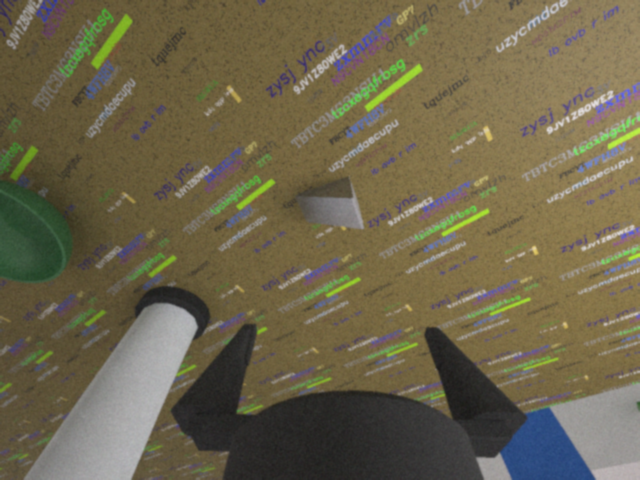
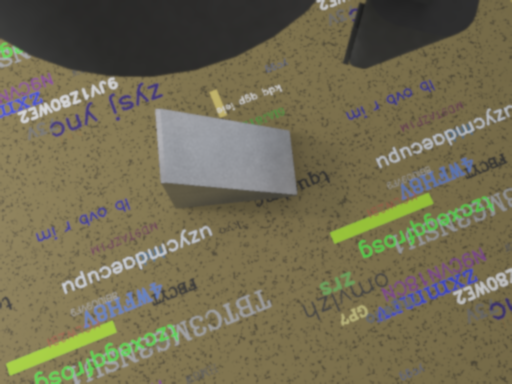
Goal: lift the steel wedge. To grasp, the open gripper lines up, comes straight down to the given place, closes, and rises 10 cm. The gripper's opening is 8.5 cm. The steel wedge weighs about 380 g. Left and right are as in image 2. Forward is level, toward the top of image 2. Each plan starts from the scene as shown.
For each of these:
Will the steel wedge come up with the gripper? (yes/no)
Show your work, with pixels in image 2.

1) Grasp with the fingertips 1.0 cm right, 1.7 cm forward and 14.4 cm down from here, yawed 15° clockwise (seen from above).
Open fingertips: (158, 81) and (321, 173)
Their height above the table: 2.1 cm
Way in: clear.
The fingers overlap it by 0.9 cm from their tips.
They meet a corner or a slope.
That's too steep for friction to hold.
Answer: no

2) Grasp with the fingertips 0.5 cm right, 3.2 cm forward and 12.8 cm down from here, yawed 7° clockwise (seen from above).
Open fingertips: (135, 49) and (316, 119)
Their height above the table: 3.6 cm
Way in: clear.
Between the pads: nothing. They close 1.4 cm to the side of it.
Answer: no
